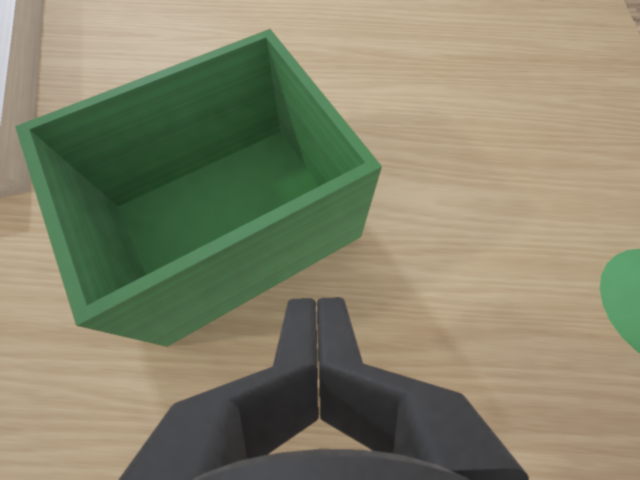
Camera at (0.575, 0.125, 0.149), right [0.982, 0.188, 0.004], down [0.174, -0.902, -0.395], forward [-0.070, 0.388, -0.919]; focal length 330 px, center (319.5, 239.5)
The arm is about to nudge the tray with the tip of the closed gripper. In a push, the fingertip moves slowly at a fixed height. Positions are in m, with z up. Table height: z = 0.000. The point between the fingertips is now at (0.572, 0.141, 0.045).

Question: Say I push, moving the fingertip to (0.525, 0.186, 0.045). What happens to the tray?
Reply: It slides along with almost no turn.
